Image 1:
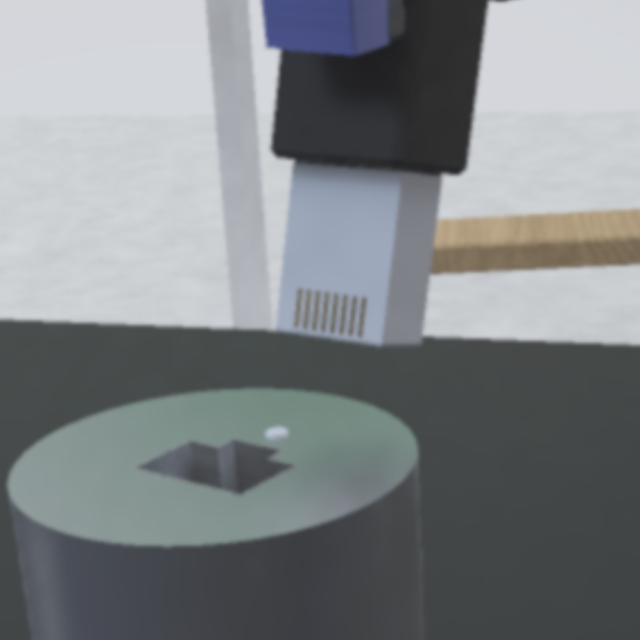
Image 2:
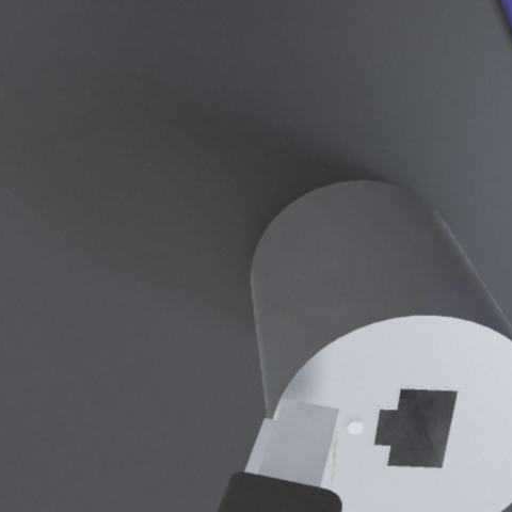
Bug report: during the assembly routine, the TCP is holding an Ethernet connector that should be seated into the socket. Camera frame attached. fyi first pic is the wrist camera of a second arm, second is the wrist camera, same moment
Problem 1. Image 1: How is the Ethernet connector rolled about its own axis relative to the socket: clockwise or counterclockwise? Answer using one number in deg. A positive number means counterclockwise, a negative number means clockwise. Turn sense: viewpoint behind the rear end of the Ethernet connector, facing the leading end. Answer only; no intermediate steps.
+3
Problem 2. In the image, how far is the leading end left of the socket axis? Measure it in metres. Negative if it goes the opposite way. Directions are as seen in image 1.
-0.0127
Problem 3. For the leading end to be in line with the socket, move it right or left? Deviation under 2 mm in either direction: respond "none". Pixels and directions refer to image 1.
left
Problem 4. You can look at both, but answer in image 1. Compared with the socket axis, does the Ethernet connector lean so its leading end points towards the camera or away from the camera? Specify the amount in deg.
14 degrees towards
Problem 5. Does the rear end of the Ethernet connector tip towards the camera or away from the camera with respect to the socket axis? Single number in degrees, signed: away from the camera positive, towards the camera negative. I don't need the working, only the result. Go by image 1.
+14
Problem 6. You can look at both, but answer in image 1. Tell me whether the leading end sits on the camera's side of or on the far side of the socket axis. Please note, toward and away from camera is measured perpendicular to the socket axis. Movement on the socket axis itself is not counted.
far side
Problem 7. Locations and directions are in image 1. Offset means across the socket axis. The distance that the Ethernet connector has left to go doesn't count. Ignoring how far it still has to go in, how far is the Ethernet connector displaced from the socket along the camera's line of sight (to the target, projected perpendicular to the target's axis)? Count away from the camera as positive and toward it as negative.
+10.0 mm
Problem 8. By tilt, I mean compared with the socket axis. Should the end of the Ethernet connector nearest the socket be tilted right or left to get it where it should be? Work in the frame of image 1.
right
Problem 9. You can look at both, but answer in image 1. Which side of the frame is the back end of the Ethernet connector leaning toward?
Right
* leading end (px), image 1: (347, 338)
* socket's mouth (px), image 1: (214, 467)
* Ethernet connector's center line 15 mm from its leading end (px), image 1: (367, 166)
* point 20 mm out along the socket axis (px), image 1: (193, 242)
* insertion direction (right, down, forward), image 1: [0.09, 0.86, 0.50]
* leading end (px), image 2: (309, 442)
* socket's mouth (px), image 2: (421, 428)
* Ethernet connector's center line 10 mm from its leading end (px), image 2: (293, 499)
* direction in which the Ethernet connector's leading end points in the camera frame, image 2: [0.30, -0.38, 0.87]
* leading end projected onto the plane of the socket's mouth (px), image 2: (302, 404)
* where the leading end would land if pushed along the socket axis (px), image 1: (352, 416)
